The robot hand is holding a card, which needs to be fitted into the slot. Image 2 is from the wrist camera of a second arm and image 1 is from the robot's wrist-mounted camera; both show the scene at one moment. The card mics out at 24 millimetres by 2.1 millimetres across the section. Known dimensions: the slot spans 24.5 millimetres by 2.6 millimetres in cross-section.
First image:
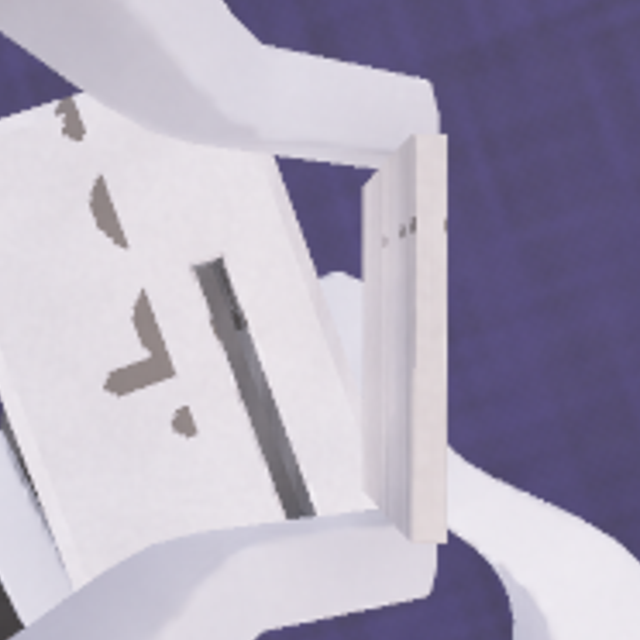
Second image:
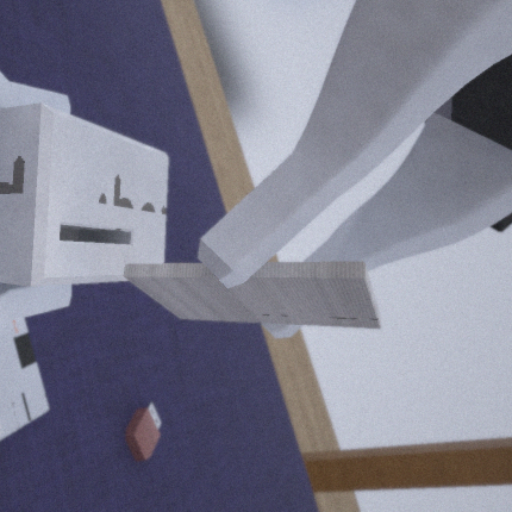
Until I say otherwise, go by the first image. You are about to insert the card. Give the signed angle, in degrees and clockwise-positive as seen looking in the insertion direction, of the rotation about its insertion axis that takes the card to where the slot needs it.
-20°
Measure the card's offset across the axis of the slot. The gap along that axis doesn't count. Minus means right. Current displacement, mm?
-8.2 mm
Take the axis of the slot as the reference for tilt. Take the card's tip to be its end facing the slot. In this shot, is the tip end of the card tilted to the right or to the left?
It's tilted to the right.
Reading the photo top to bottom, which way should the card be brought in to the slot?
Toward the bottom
